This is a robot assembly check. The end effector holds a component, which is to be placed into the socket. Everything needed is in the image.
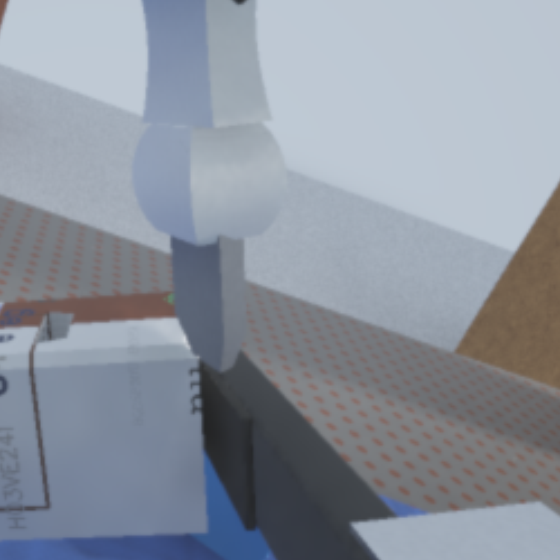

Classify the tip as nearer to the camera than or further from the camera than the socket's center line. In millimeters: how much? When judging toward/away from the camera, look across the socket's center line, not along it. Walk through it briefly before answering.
Tip at (213, 361), socket at (55, 326)
Gap along the axis ≈ 0.2 mm
Pushed straight in, it lands at (213, 362)
Its miss has a component of 48.8 px nearer to the camera
Scale that way ≈ 2.82 px/mm
Offset = 48.8 / 2.82 = 17.3 mm
Answer: nearer, 17.3 mm
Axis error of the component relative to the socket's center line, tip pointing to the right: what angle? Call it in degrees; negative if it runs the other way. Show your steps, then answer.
Tip at (213, 361)
30 mm back along its center line: (200, 97)
If it were straight, that would be at (200, 97)
The difference has a component of 0.6 px to the right
At about 9.54 px/mm, that's 0.6 / 9.54 = 0.1 mm
Its tail end leans asin(0.1 / 30) = 0° that way
Answer: 0
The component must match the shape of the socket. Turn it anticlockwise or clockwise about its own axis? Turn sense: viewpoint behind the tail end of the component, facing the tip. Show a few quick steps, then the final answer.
Across its tip, its midline runs from (206, 363) to (221, 359)
Matched to the socket, that would run from (204, 361) to (222, 360)
So it's rolled about 24° anticlockwise
Answer: clockwise
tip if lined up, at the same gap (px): (55, 324)
